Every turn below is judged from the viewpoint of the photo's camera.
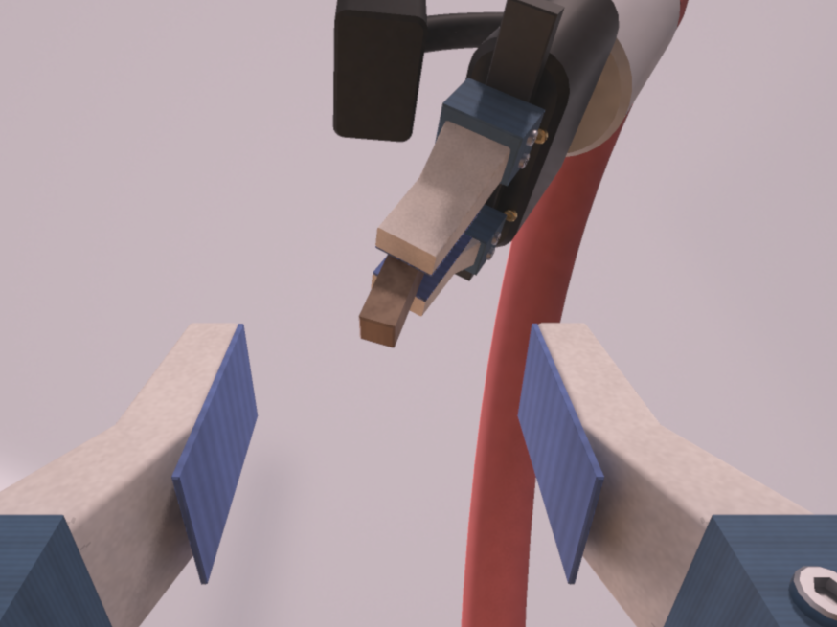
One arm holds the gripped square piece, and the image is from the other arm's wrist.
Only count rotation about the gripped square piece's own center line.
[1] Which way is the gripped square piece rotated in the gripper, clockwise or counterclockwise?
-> Counterclockwise

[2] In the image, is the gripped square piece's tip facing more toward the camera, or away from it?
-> Toward
